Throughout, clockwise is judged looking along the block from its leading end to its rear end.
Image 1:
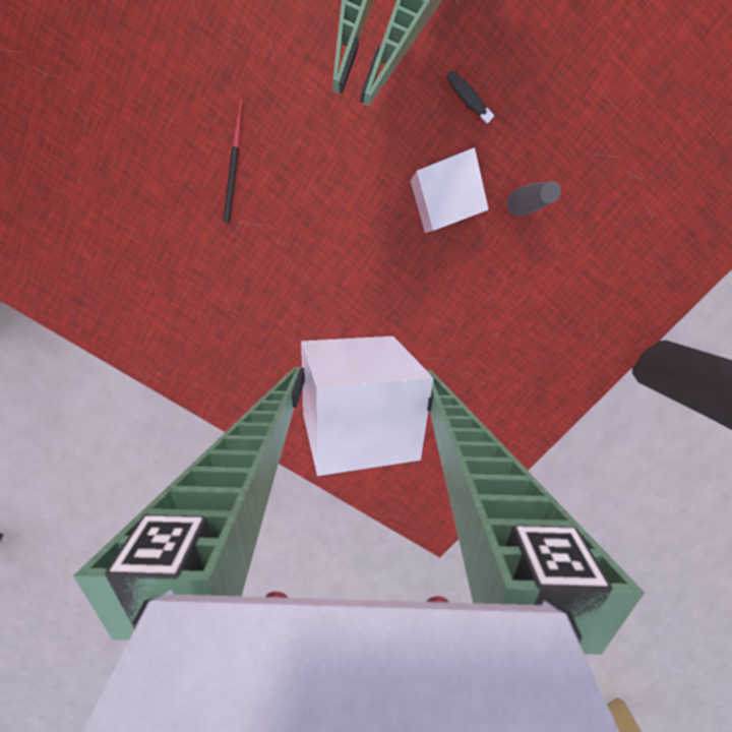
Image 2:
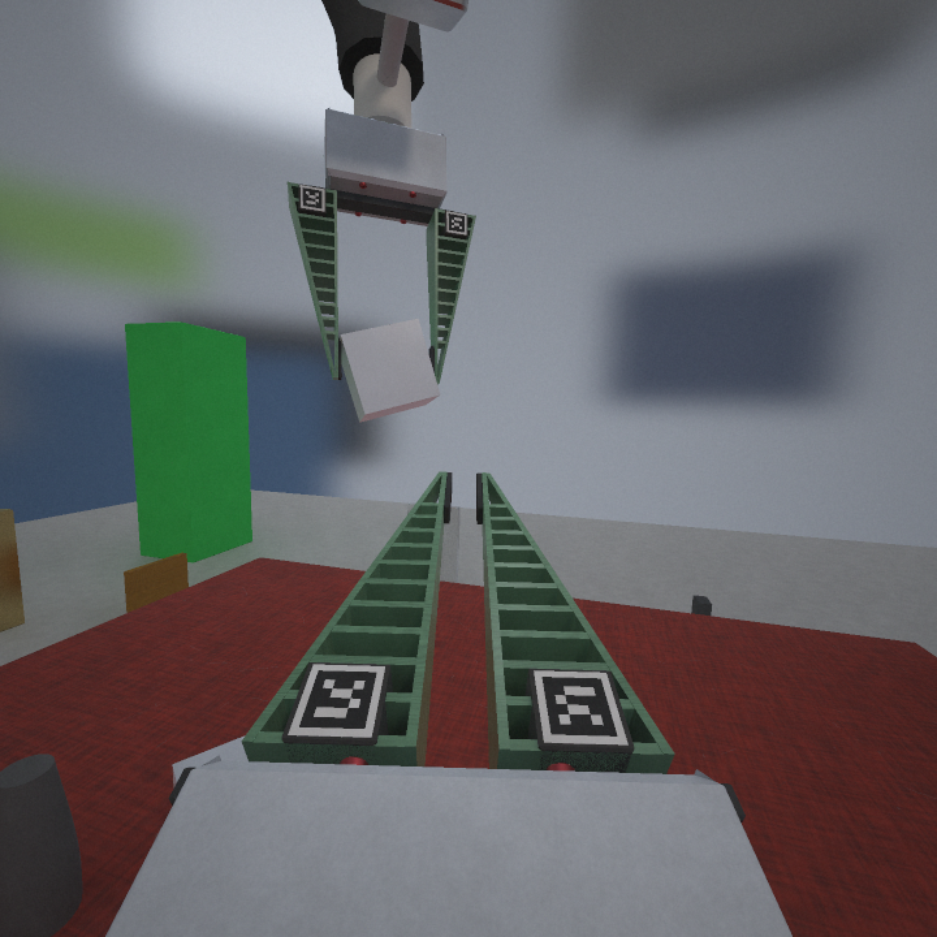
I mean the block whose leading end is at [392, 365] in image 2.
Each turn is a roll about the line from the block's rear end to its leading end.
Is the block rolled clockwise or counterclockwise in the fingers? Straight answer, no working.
Counterclockwise
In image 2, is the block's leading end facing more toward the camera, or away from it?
Toward
